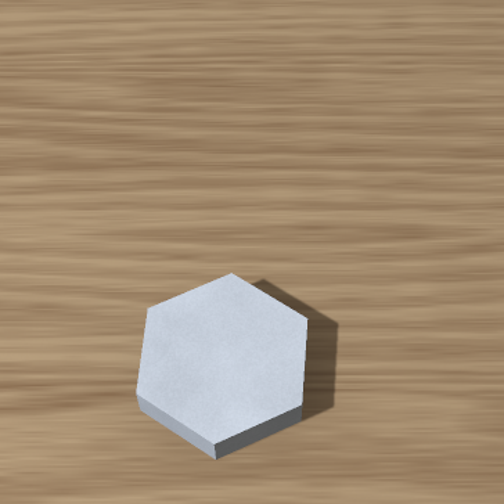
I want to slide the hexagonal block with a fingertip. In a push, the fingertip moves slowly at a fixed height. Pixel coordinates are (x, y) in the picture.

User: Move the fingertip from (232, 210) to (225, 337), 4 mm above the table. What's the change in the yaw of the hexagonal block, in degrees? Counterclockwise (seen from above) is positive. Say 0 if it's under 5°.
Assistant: 0
